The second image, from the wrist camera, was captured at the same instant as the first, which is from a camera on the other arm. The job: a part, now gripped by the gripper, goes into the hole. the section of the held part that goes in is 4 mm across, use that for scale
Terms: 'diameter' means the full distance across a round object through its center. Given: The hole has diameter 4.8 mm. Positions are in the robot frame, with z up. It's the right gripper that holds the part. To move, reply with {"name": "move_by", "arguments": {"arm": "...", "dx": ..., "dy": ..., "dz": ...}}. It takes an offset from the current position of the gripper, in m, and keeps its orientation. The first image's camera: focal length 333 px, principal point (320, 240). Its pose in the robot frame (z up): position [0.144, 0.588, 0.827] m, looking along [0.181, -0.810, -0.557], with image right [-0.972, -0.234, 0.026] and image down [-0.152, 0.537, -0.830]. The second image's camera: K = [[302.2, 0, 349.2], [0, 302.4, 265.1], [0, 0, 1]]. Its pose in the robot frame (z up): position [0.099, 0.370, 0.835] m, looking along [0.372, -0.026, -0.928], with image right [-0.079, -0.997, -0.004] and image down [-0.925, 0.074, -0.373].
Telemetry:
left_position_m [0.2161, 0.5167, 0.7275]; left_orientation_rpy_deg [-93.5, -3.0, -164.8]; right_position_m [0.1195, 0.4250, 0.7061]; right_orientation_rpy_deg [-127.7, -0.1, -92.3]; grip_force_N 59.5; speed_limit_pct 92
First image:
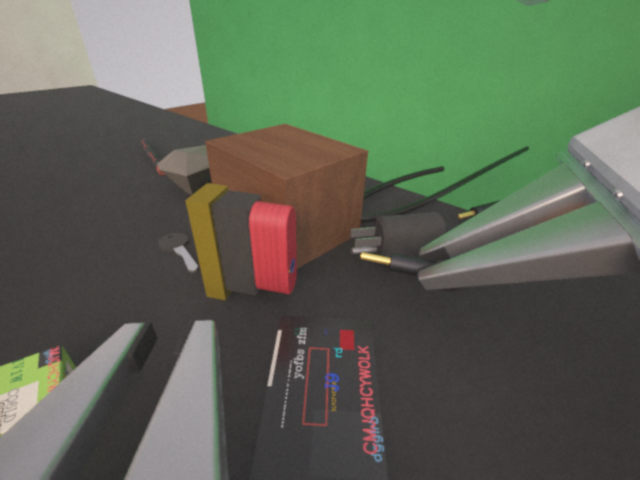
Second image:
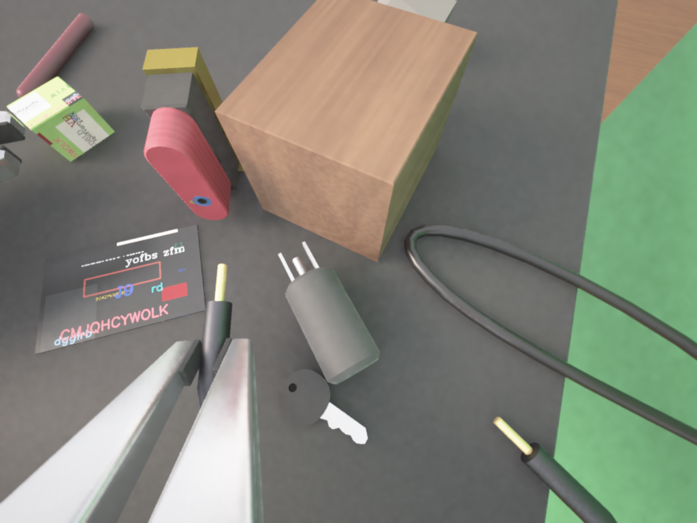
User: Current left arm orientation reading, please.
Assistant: [-93.5, -3.0, -164.8]

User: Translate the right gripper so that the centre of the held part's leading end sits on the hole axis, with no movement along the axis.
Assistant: {"name": "move_by", "arguments": {"arm": "right", "dx": 0.0000, "dy": 0.0152, "dz": -0.0045}}

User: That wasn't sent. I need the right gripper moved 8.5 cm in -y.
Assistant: {"name": "move_by", "arguments": {"arm": "right", "dx": 0.0000, "dy": -0.0850, "dz": 0.0000}}
